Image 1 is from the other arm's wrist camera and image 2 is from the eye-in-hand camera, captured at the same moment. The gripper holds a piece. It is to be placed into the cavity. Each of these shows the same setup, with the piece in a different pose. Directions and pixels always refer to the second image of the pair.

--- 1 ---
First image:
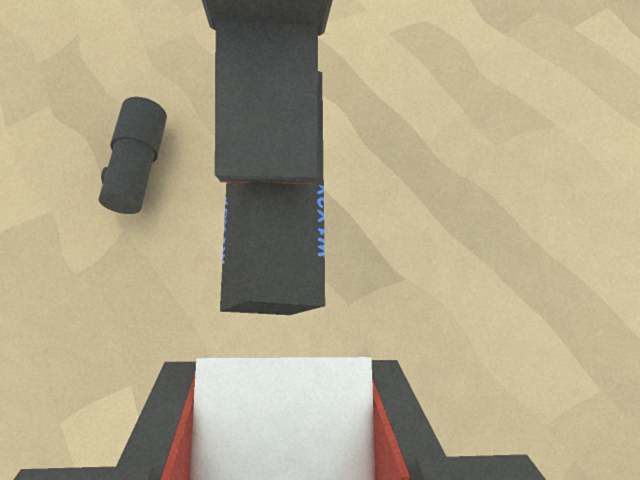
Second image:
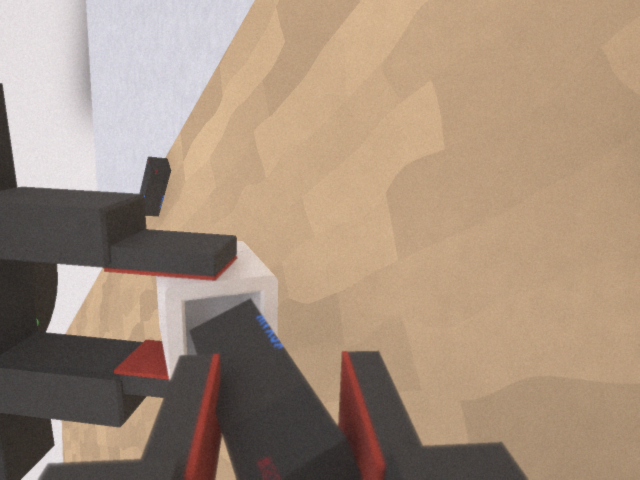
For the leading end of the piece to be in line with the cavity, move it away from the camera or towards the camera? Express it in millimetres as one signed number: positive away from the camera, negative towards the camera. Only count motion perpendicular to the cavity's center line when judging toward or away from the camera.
3
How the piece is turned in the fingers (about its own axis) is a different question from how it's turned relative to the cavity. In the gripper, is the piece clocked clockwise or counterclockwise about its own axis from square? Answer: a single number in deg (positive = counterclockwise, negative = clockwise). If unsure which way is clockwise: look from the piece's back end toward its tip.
22.7
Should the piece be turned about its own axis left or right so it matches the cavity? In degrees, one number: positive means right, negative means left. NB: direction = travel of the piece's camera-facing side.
22.8
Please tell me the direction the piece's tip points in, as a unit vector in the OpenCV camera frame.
[-0.39, -0.26, 0.88]

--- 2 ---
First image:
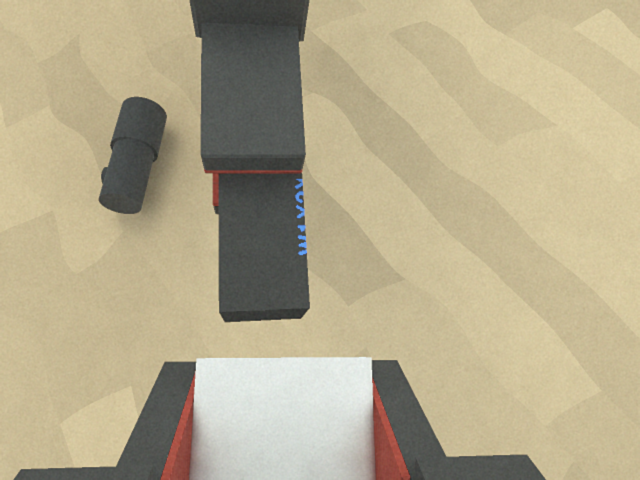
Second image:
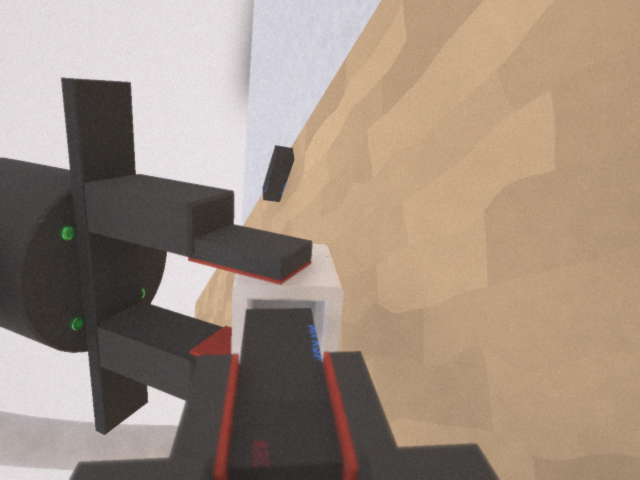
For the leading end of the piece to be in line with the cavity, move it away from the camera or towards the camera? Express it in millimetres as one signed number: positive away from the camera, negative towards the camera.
4
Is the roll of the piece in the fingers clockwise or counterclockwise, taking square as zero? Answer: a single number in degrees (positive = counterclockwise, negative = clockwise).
0.0
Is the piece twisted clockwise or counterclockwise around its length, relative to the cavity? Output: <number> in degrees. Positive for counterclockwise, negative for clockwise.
1.8
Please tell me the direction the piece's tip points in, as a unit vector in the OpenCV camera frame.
[-0.10, -0.26, 0.96]

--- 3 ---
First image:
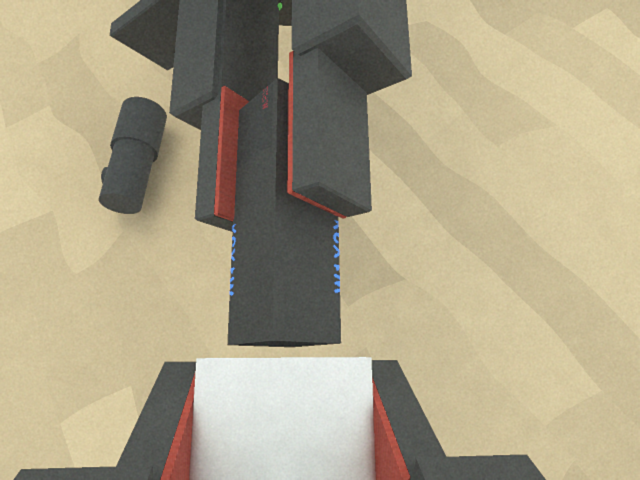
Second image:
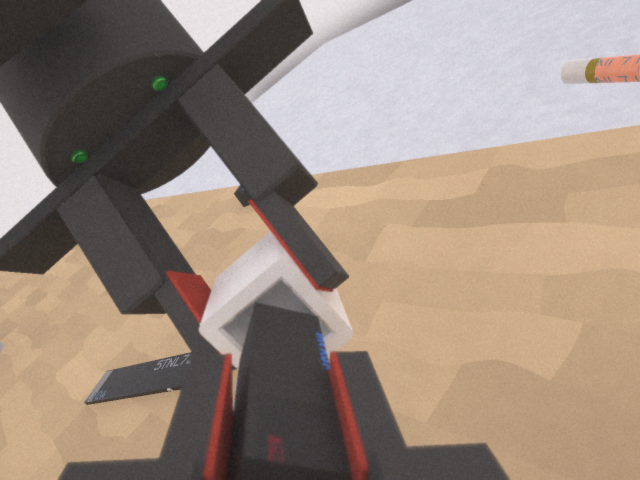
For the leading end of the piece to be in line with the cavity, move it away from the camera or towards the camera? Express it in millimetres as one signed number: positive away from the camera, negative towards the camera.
0
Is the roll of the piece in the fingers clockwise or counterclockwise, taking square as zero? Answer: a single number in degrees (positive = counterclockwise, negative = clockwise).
-14.4
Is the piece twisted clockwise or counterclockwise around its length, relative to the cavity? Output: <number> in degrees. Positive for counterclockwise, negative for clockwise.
33.9
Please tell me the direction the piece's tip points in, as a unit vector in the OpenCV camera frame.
[-0.10, -0.26, 0.96]

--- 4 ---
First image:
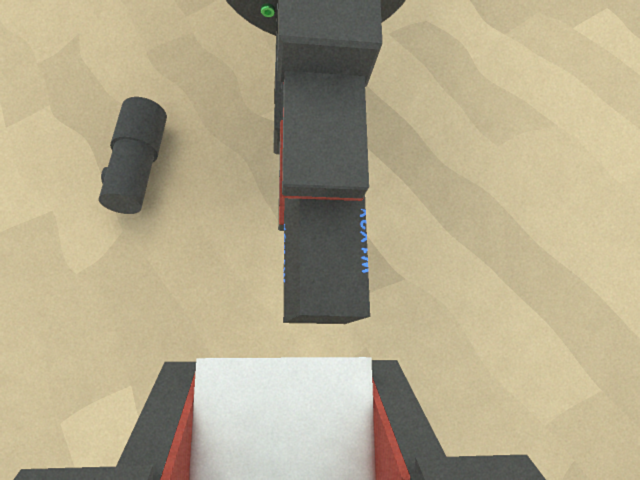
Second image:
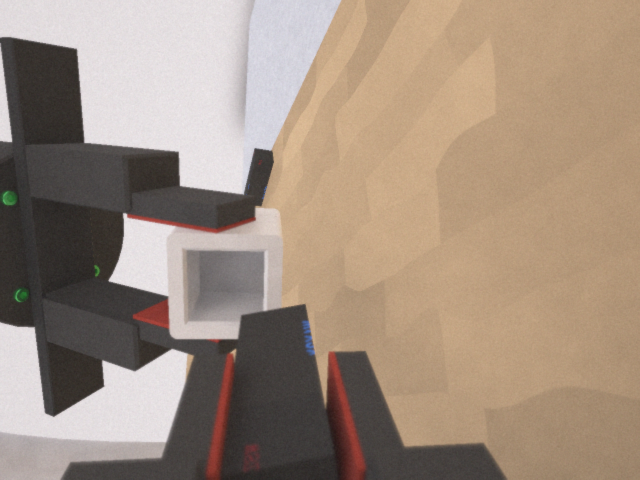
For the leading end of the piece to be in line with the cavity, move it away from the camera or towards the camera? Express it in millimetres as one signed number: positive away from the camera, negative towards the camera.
-9
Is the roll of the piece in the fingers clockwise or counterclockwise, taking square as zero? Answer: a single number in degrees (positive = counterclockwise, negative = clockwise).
10.1
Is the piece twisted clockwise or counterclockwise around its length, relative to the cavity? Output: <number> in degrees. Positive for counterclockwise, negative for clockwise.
11.1
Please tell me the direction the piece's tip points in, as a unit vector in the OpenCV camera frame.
[-0.11, -0.26, 0.96]
